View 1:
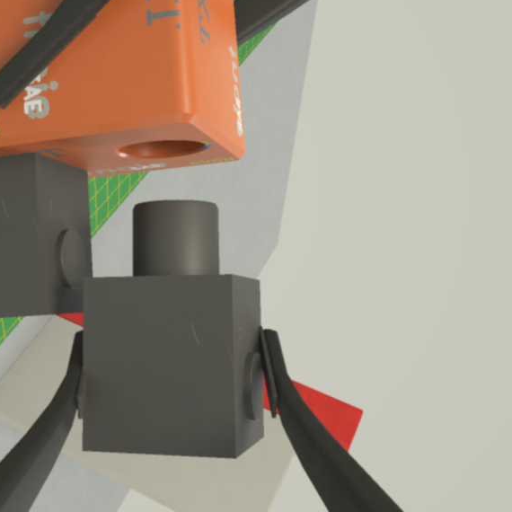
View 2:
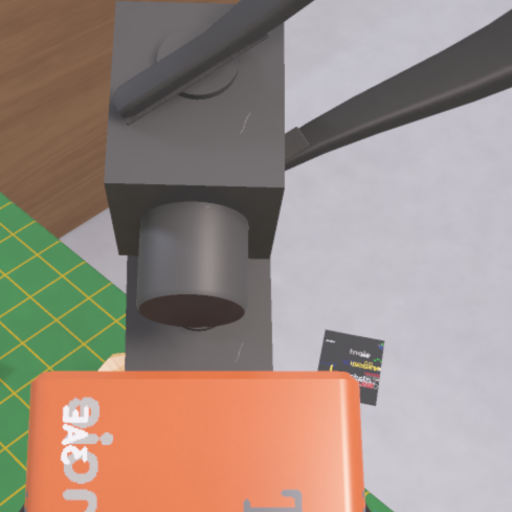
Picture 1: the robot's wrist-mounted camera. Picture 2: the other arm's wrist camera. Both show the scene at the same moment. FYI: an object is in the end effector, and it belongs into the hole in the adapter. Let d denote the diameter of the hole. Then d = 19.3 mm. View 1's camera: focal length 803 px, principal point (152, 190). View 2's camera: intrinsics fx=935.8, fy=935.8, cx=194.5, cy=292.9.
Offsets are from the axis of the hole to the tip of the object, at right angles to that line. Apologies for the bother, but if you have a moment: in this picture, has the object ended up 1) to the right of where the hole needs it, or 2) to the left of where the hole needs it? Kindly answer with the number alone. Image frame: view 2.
2
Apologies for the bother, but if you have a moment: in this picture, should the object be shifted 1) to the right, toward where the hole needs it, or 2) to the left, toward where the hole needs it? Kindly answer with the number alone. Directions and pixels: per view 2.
1
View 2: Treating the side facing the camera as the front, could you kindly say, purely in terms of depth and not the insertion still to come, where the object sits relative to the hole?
In front of it
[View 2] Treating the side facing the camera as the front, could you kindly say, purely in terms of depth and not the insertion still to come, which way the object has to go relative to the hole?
Toward the back
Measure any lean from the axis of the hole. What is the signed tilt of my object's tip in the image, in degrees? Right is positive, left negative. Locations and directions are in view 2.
-2°
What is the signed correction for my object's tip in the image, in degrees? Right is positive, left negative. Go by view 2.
2°
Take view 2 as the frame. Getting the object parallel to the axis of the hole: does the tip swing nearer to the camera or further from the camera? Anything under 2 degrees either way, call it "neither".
further
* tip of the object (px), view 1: (175, 205)
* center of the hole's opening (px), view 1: (161, 149)
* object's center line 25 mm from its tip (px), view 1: (176, 320)
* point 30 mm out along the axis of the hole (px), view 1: (170, 285)
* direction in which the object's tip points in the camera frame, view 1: [-0.01, -0.99, 0.15]
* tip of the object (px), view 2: (191, 311)
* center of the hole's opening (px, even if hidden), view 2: (199, 386)
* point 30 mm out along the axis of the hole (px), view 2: (199, 219)
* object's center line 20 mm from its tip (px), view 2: (194, 203)
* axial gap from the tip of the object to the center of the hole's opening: 12.5 mm
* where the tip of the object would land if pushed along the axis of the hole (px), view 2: (191, 384)
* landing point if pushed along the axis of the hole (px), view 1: (171, 149)
